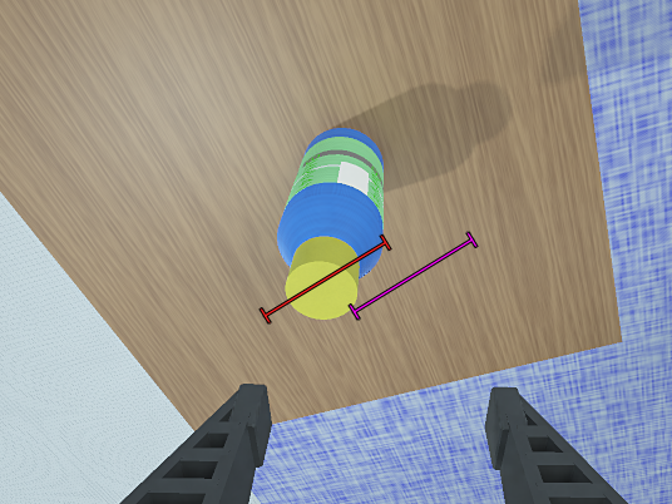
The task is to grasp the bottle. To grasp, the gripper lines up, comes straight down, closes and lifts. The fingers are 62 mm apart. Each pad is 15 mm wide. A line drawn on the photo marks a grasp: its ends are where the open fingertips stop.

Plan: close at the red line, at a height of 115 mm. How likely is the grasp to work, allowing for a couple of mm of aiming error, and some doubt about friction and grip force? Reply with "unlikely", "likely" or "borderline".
likely
